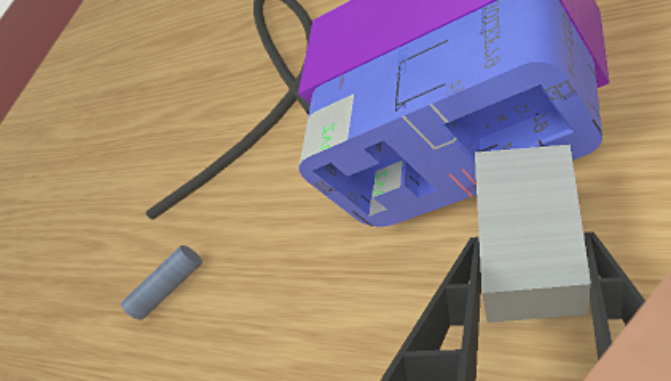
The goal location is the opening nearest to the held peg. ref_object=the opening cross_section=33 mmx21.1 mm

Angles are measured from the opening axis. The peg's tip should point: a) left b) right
b
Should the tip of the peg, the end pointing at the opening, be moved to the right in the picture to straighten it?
Yes
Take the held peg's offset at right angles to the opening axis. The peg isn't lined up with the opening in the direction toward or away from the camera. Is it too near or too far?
Too far
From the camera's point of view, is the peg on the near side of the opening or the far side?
The far side.
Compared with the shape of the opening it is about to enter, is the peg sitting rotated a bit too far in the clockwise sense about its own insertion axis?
Yes
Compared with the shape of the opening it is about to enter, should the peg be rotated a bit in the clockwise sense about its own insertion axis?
No
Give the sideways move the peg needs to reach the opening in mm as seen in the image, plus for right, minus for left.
-4.7 mm
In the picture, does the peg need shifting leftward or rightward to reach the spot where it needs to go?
It needs shifting leftward.
